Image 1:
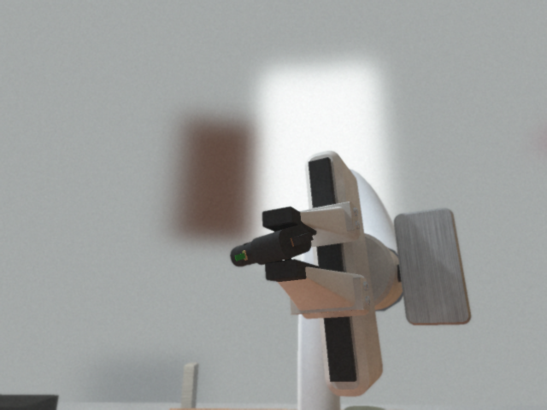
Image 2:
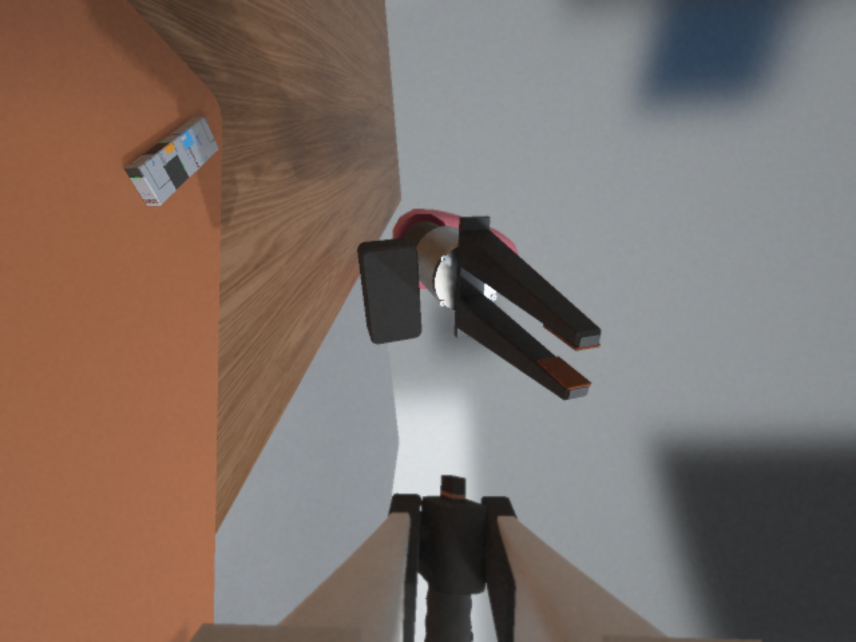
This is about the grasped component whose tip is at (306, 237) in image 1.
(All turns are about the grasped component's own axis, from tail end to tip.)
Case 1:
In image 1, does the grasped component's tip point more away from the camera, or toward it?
toward
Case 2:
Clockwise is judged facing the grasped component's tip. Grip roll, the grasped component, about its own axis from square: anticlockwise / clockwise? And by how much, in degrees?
anticlockwise, 17°
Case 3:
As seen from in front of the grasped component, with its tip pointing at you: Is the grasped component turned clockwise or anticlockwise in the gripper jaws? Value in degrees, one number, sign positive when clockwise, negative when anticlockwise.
-17
